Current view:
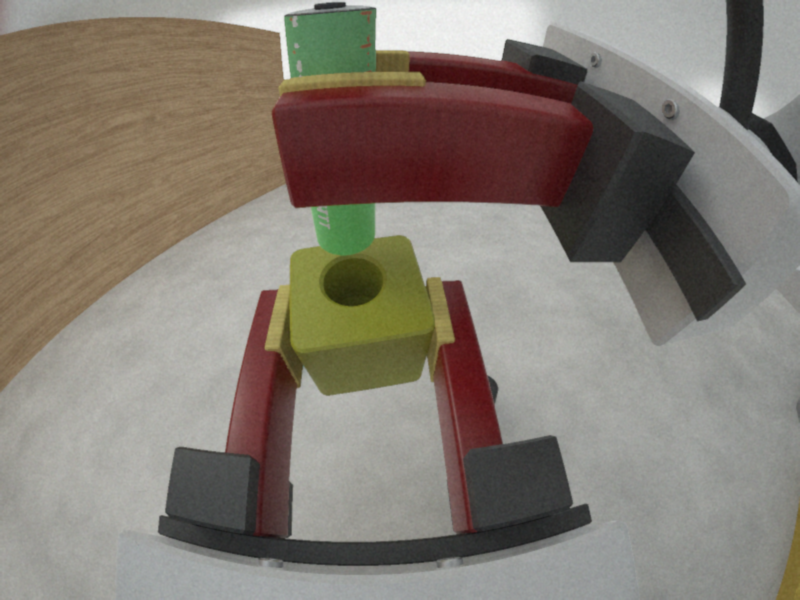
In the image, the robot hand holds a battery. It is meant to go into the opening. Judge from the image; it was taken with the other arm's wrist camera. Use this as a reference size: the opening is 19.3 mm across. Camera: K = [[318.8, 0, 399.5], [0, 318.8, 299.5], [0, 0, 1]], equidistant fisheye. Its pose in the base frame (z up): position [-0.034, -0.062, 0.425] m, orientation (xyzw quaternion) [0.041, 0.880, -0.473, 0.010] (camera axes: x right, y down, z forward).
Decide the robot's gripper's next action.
Move the battery 0.0095 m nearer to the camera. Then push it straight in.
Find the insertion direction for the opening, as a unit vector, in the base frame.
[0.06, -0.39, -0.92]
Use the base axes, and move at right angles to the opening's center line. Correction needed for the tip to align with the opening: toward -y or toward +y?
+y
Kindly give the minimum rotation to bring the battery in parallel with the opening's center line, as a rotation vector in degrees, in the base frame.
[0, 1, 0]
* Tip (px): (346, 234)
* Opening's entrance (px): (352, 278)
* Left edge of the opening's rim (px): (322, 282)
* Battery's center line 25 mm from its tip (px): (339, 165)
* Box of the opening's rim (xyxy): [322, 255, 383, 304]
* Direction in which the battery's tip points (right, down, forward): [-0.05, 0.56, 0.83]
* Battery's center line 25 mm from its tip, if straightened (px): (338, 166)
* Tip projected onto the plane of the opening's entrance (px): (348, 256)
